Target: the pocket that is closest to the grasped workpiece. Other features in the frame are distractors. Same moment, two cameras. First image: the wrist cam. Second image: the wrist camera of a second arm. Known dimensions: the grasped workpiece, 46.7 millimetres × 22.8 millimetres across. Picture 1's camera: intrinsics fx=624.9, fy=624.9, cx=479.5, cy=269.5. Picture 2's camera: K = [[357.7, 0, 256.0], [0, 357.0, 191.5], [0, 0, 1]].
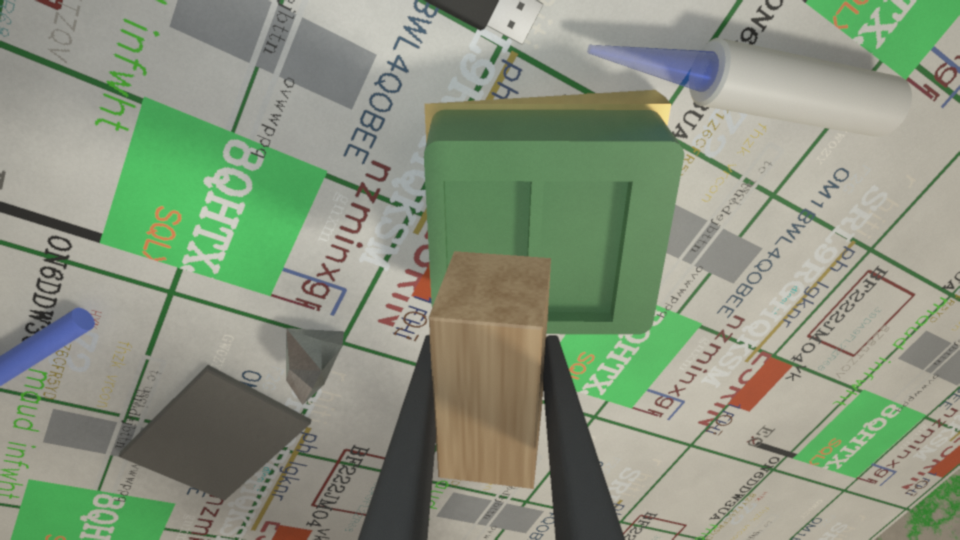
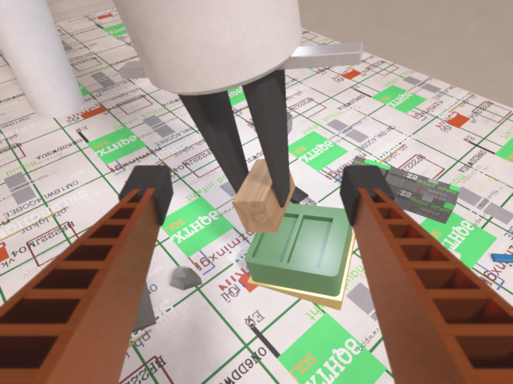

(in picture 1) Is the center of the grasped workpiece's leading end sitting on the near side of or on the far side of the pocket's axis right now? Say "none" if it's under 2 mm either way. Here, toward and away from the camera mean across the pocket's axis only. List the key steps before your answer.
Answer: Picture 1: leading end at [501, 333], pocket at [487, 256]
Picture 2: leading end at [272, 208], pocket at [276, 234]
Let g be the gap along the axis, d the offset away from picture 1's camera, and s the offset to the right in picture 1
s ≈ 3.6 mm
In picture 1 it looks 19.7 mm out along the axis: 0.52 g + 0.85 d - 0.02 s = 19.7
In picture 2 it looks 18.3 mm out along the axis: 0.67 g - 0.66 d - 0.34 s = 18.3
Solving: g = 32.5 mm, d = 3.4 mm
Answer: far side
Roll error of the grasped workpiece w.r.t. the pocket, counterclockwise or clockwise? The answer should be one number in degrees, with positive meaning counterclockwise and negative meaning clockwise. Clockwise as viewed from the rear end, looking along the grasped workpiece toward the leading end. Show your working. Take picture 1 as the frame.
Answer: Across its leading end, its midline runs from [459, 330] to [544, 337]
Matched to the pocket, that would run from [459, 329] to [544, 337]
So it's rolled about 0°
Answer: 0
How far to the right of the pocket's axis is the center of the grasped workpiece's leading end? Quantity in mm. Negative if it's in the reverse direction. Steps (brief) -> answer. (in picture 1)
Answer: Leading end at [501, 333], pocket at [487, 256]
Gap along the axis ≈ 32.2 mm
Pushed straight in, it lands at [499, 265]
Its miss has a component of 12.1 px right
Scale that way ≈ 3.39 px/mm
Offset = 12.1 / 3.39 = 3.6 mm
Answer: 3.6
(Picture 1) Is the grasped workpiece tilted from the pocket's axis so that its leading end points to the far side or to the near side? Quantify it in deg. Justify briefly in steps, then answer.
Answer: If it were straight, the grasped workpiece would be seen about 39° from end-on
It's seen about 37° from end-on
Its rear end leans 39 - 37 = 2° to the near side, so its leading end points to the far side
Answer: far side, 2°
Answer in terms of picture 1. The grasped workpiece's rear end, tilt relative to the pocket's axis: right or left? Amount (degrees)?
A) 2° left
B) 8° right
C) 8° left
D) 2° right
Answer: C
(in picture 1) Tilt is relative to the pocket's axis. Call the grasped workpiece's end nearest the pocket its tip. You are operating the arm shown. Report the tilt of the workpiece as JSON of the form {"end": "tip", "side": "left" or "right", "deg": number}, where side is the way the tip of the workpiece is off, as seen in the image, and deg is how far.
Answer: {"end": "tip", "side": "right", "deg": 8}
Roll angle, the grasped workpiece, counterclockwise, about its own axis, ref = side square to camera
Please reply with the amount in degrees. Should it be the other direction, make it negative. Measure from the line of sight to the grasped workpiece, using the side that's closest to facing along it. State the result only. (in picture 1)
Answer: 9
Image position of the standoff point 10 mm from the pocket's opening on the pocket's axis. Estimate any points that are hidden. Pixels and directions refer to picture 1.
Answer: [487, 274]
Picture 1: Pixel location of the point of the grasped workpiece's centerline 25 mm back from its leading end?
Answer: [486, 401]
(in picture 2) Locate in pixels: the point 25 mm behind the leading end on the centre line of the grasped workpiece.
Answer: [260, 181]
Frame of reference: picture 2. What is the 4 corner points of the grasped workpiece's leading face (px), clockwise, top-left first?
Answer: [268, 188], [295, 187], [276, 232], [247, 232]
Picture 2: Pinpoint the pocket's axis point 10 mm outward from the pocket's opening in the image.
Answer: [274, 226]
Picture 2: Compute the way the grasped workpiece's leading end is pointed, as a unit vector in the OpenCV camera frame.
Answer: [0.32, 0.76, 0.56]
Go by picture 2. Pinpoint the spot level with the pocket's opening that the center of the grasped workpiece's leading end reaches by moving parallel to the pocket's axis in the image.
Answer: [279, 238]
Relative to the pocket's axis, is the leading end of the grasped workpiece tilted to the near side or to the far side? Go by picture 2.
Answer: near side
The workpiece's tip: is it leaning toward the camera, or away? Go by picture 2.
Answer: toward
